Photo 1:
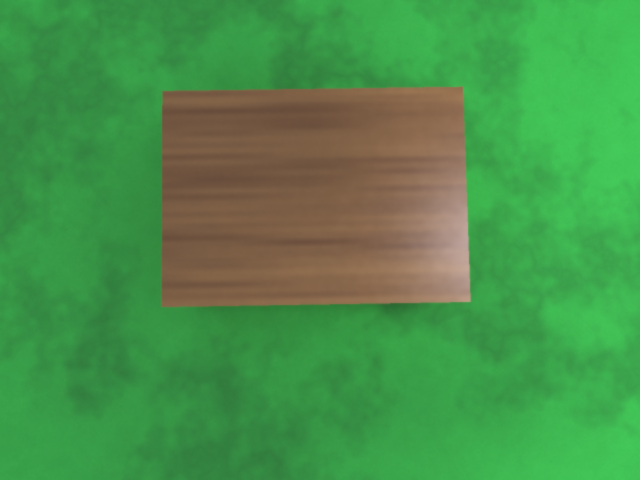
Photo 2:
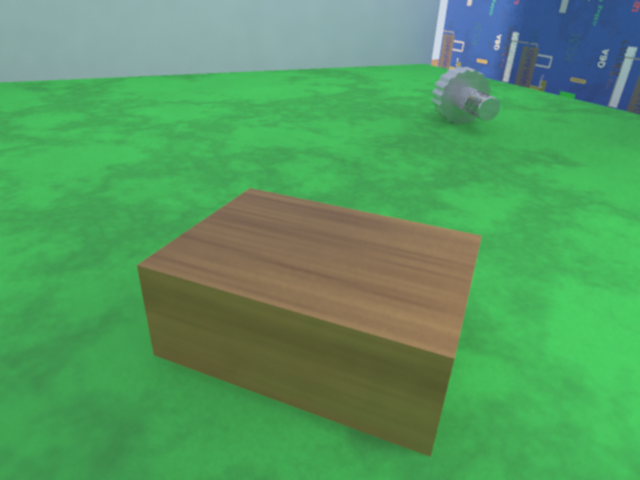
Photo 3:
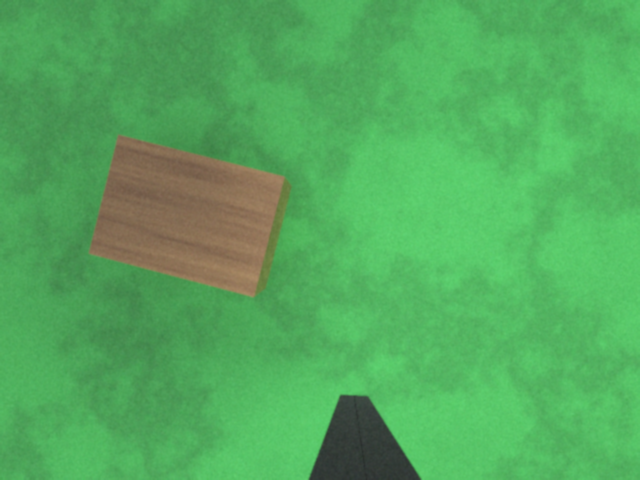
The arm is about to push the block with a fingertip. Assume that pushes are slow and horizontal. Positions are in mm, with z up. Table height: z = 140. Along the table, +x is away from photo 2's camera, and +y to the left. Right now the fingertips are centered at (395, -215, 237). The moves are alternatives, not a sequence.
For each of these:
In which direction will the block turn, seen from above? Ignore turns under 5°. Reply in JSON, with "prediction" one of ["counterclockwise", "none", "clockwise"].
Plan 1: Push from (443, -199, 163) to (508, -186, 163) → {"prediction": "counterclockwise"}
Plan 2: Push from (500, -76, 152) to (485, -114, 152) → {"prediction": "none"}
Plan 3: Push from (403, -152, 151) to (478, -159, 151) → {"prediction": "counterclockwise"}
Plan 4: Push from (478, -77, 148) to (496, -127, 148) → {"prediction": "clockwise"}
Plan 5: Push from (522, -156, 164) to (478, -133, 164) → {"prediction": "counterclockwise"}
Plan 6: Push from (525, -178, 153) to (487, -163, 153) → {"prediction": "clockwise"}
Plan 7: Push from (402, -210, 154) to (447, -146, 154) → {"prediction": "clockwise"}
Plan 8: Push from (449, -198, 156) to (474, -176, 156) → {"prediction": "counterclockwise"}
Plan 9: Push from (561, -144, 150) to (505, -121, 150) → {"prediction": "counterclockwise"}
